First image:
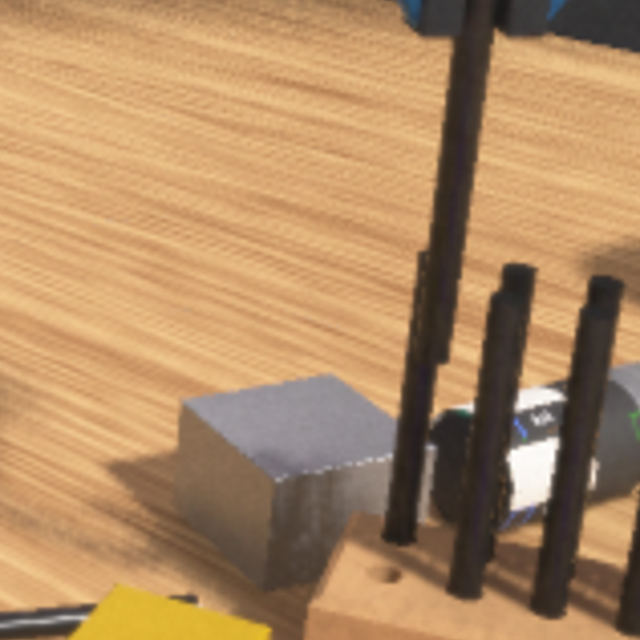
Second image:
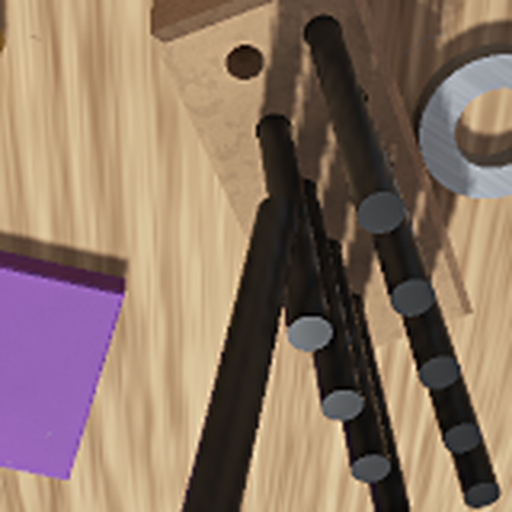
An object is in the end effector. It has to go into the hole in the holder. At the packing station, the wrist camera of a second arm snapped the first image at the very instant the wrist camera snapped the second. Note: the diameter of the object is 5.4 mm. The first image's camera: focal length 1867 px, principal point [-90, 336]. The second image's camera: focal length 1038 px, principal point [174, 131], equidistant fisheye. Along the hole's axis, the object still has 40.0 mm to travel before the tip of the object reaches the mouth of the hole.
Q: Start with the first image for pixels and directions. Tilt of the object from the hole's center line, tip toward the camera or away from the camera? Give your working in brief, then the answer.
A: If it were straight, the object would be seen about 66° from end-on
It's seen about 52° from end-on
Its rear end leans 66 - 52 = 14° toward the camera, so its tip points away from the camera
So: Away
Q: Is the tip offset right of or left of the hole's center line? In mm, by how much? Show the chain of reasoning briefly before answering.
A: Tip at [432, 356], hole at [383, 573]
Gap along the axis ≈ 40.0 mm
Pushed straight in, it lands at [403, 575]
Its miss has a component of 19.2 px right
Scale that way ≈ 6.27 px/mm
Offset = 19.2 / 6.27 = 3.1 mm
So: Right, 3.1 mm
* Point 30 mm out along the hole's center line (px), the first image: [404, 411]
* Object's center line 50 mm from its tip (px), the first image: [468, 76]
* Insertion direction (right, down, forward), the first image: [-0.01, 0.91, 0.41]
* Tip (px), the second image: [278, 213]
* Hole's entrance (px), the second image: [244, 62]
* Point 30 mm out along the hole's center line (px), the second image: [258, 156]
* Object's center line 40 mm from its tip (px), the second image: [220, 472]
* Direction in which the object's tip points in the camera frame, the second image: [0.21, -0.56, 0.80]
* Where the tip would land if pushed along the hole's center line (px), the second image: [256, 77]
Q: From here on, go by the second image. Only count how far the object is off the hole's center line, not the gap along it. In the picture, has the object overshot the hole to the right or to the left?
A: It has overshot to the right.
